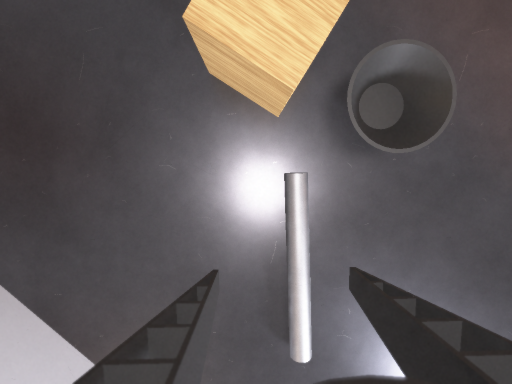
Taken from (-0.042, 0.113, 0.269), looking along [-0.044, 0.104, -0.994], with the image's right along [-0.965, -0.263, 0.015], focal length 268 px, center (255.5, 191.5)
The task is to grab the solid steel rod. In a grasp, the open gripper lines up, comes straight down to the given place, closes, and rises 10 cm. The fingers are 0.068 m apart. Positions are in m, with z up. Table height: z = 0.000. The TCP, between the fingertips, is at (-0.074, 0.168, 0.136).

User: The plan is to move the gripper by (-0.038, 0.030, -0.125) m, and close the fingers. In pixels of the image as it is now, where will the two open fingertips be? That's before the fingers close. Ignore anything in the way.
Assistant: (263, 263) and (331, 261)

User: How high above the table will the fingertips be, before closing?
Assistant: 0.010 m

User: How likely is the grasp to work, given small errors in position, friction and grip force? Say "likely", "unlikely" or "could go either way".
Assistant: likely

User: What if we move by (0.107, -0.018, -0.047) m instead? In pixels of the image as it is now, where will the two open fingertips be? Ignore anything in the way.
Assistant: (79, 185) and (181, 184)

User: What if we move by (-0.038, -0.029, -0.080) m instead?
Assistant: (284, 216) and (368, 214)
